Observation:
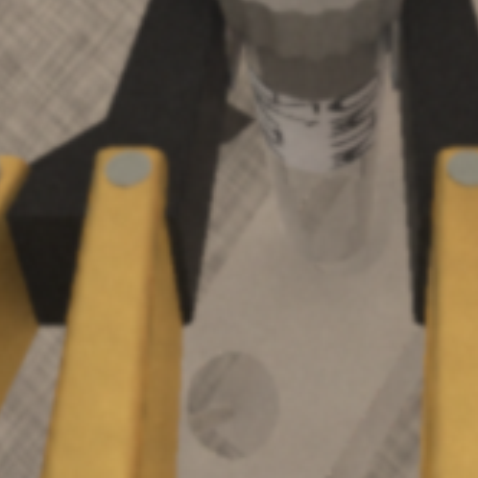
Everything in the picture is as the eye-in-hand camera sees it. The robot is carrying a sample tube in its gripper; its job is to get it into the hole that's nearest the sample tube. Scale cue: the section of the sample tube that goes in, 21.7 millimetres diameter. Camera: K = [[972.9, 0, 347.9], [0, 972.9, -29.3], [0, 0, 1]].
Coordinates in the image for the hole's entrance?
(343, 224)
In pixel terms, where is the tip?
(327, 216)
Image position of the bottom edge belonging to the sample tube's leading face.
(318, 258)
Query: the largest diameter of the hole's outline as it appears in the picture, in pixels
101 px
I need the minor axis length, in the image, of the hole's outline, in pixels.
94 px
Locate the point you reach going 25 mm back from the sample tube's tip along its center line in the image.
(324, 178)
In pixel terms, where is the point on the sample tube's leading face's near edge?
(368, 226)
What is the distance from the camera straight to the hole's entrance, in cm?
23.5 cm
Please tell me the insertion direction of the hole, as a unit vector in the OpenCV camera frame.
[0.27, 0.29, 0.92]
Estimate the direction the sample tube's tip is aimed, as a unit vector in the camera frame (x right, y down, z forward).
[0.00, 0.52, 0.85]
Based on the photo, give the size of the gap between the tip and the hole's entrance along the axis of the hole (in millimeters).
8.1 mm
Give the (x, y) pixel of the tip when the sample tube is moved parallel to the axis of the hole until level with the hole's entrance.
(337, 218)
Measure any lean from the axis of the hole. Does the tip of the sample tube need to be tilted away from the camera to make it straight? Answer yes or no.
no
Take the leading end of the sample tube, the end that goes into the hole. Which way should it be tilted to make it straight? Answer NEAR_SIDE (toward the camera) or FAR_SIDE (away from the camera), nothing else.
NEAR_SIDE
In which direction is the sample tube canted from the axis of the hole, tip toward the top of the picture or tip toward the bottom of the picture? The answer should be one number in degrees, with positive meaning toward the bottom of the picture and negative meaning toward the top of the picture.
+16.7
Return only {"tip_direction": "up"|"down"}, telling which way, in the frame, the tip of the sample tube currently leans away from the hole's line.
{"tip_direction": "down"}
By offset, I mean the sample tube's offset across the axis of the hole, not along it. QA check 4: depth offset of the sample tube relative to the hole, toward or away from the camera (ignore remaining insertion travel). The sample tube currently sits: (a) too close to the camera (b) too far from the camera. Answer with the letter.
b
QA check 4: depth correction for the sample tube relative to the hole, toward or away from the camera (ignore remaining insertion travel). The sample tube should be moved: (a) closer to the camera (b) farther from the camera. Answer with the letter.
a
